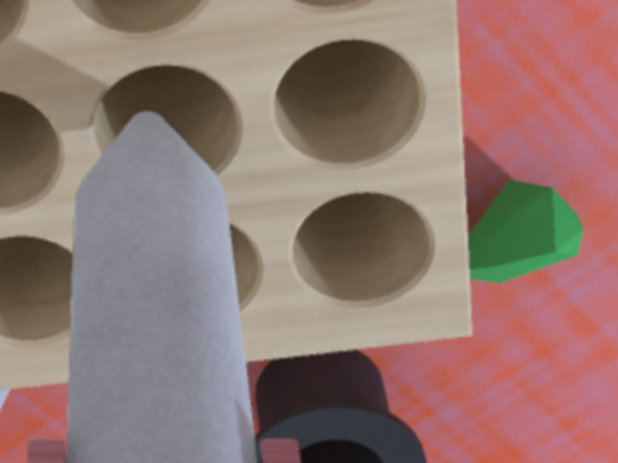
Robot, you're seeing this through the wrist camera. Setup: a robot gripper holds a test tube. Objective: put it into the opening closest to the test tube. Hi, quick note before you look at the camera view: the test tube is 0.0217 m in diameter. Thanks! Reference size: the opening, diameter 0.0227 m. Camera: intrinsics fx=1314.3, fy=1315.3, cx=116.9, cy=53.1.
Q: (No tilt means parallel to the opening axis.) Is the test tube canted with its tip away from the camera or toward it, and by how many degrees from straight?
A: Tip toward the camera, 4.2°

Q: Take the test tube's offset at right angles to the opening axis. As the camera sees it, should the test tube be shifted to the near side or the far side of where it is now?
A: the far side

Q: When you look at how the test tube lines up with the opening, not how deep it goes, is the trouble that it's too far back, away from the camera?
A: No

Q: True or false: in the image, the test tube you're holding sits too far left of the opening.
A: True

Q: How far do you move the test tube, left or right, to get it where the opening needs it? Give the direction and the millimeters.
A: 2.9 mm right

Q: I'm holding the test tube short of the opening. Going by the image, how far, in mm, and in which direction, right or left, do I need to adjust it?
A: 2.9 mm, right
